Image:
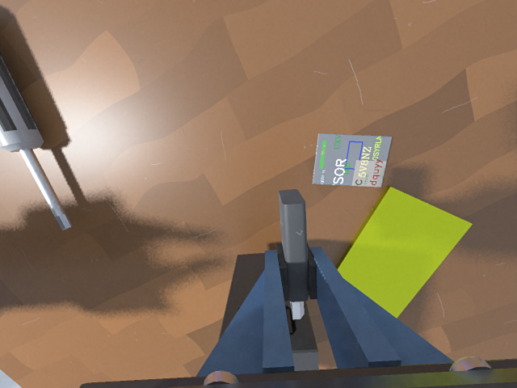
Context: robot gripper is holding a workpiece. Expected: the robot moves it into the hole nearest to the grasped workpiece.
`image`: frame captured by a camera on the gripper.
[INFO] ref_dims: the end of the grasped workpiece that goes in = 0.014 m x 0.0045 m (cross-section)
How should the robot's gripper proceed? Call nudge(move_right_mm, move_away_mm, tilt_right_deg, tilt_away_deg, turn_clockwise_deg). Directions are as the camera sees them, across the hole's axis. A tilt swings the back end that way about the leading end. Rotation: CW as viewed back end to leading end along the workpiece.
nudge(-3.2, -0.3, -1, 0, 1)
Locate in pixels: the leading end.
(296, 304)
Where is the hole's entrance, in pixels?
(289, 318)
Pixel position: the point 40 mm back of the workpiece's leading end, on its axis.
(291, 211)
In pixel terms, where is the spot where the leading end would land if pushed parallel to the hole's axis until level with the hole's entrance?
(296, 318)
